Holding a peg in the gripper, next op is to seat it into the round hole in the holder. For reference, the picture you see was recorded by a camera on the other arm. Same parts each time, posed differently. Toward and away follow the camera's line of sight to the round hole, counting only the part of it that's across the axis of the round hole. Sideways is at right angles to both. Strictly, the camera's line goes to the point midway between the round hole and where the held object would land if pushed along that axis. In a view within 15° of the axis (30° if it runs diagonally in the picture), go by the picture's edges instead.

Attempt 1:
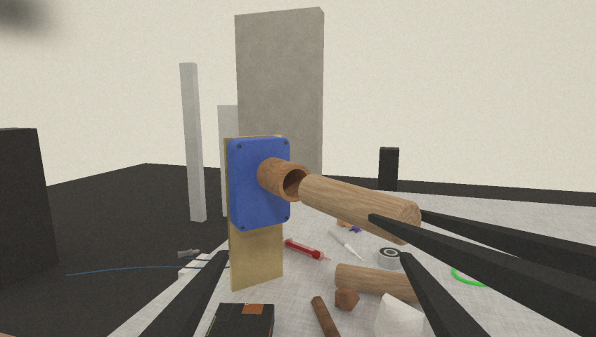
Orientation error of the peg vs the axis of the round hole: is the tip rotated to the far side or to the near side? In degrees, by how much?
1.8 degrees to the near side
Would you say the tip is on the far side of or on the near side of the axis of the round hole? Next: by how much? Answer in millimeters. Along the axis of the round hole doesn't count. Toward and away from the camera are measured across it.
3.2 mm to the near side
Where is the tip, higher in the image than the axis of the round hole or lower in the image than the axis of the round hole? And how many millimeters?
0.1 mm higher
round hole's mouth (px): [295, 183]
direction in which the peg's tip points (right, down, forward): [-0.55, -0.15, 0.82]

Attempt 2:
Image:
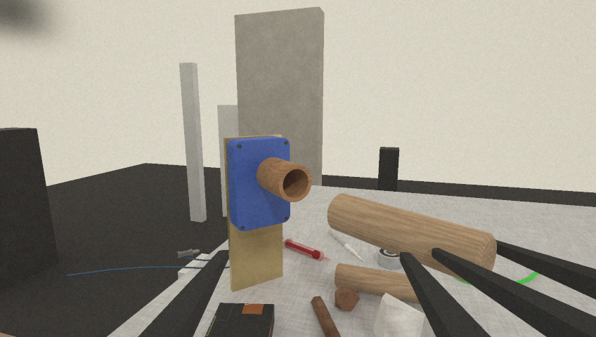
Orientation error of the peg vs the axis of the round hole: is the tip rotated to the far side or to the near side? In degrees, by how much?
8.8 degrees to the near side
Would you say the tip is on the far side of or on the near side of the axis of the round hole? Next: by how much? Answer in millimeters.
3.3 mm to the near side
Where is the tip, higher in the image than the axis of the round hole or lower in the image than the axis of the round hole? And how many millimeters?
7.0 mm lower
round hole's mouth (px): [295, 183]
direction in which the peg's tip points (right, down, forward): [-0.65, -0.15, 0.74]
